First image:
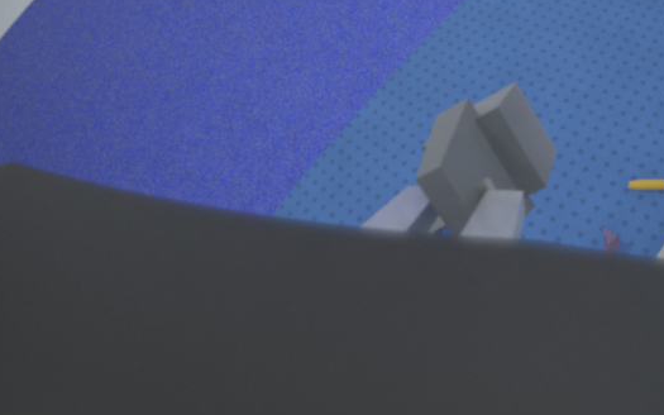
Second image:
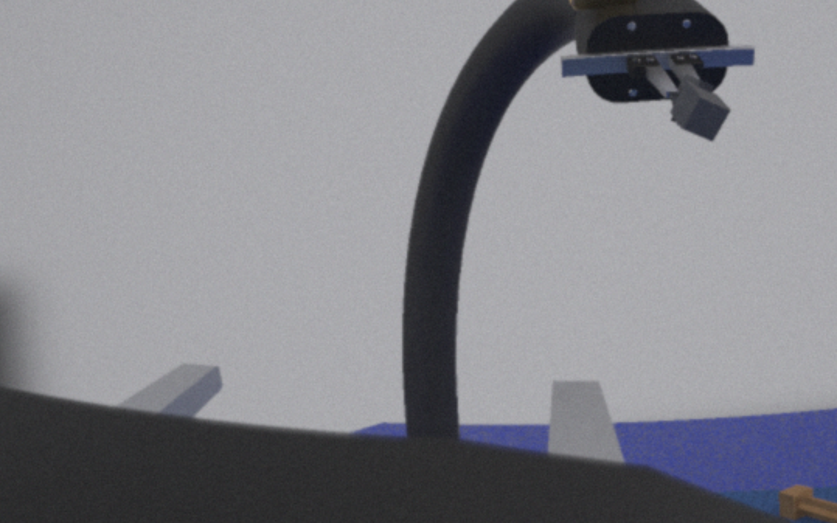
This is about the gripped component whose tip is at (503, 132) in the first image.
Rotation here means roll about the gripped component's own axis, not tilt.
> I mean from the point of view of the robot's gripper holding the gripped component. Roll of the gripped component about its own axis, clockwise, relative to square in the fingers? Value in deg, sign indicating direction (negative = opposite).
-28
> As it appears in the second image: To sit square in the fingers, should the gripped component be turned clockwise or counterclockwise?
counterclockwise
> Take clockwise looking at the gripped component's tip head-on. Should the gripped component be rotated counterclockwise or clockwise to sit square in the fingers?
counterclockwise
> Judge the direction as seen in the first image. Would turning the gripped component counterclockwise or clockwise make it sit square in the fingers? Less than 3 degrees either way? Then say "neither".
clockwise
